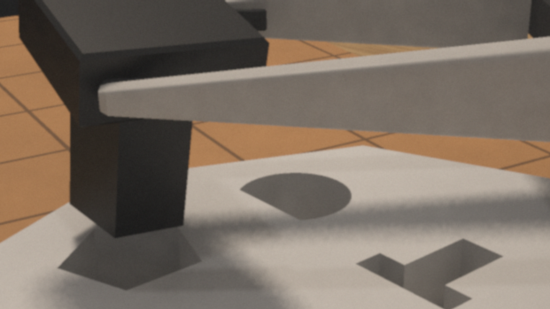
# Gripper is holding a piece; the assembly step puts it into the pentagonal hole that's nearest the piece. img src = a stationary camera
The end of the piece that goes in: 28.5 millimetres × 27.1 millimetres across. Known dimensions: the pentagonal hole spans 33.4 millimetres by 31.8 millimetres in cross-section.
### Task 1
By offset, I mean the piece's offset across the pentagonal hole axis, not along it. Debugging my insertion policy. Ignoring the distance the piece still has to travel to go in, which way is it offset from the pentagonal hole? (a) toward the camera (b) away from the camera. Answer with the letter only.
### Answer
b
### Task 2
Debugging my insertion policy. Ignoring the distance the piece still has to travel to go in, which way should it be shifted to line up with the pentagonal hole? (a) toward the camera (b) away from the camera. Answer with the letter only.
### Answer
a
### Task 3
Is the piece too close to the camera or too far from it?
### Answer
Too far
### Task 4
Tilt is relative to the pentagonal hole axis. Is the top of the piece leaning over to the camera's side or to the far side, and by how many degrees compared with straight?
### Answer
To the camera's side, 10 degrees.
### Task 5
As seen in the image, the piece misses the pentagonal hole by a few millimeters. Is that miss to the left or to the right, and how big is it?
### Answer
To the right, 1.1 mm
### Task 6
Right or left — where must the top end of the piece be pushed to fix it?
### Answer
It must be pushed to the left.
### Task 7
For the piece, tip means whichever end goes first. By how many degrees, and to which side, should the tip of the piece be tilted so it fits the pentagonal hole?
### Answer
7° to the right
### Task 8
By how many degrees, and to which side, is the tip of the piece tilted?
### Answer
7° to the left
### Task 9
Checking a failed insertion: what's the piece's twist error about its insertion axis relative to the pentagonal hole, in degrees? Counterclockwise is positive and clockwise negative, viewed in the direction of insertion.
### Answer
-11°
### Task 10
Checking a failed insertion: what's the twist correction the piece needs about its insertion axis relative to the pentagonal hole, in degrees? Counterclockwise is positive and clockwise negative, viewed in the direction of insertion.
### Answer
11°
